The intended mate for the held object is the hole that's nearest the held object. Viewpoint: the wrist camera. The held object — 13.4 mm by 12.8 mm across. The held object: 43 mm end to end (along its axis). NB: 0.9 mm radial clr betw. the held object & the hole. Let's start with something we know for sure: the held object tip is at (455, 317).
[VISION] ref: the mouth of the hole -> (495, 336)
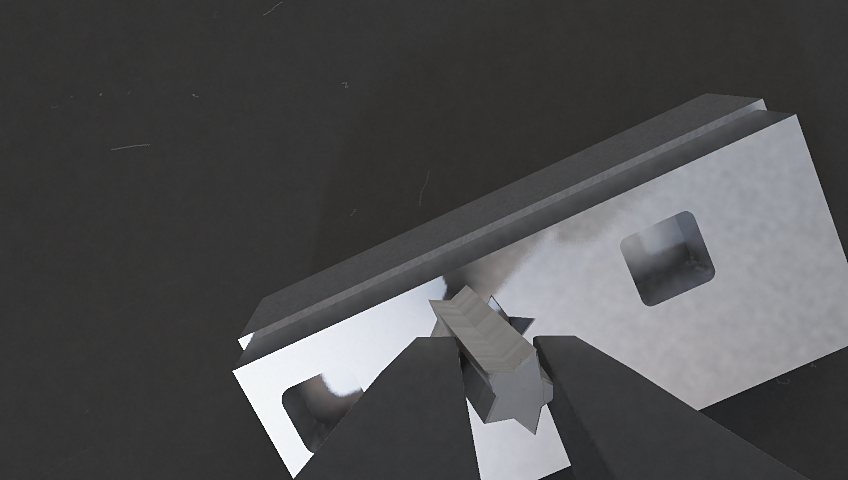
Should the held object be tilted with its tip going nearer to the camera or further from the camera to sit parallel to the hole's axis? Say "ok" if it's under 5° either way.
ok
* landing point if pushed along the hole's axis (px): (453, 306)
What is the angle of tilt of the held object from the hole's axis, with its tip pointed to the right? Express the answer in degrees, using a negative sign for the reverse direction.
-9.7
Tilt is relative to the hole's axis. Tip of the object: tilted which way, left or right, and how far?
9.7° to the left
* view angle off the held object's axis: 20.2°
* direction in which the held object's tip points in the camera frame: [-0.19, -0.16, 0.97]
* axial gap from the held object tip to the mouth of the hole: 7 mm
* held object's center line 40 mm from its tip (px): (516, 387)
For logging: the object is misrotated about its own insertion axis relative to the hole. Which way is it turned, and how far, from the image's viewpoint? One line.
clockwise 24.5 degrees
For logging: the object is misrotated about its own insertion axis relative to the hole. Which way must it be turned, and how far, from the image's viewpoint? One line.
counterclockwise 24.5 degrees
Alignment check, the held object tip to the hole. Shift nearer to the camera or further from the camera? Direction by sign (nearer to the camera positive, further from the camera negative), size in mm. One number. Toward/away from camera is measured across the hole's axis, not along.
-9
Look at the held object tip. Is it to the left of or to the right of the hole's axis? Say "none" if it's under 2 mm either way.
left
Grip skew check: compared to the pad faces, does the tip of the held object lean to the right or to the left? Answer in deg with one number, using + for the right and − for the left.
-10.4
